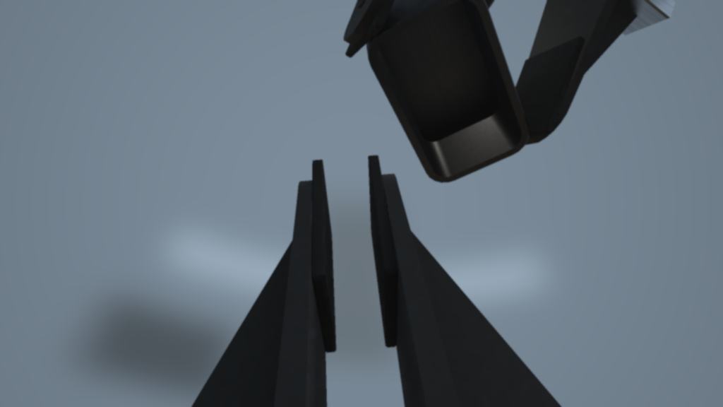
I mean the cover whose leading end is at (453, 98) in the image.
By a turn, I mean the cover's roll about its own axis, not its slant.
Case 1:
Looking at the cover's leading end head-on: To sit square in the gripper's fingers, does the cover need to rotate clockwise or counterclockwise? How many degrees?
31.5 degrees counterclockwise
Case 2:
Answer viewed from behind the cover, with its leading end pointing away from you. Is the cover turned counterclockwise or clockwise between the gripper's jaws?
counterclockwise
